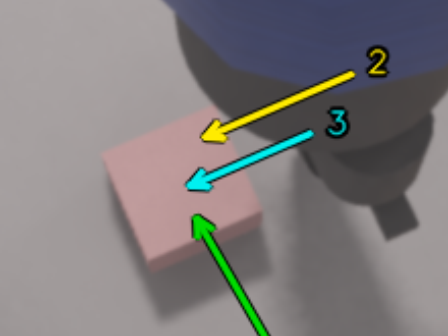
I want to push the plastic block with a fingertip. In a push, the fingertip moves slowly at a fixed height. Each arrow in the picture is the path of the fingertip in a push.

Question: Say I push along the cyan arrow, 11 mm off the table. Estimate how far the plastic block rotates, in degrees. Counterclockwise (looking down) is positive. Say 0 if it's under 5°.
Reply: 0
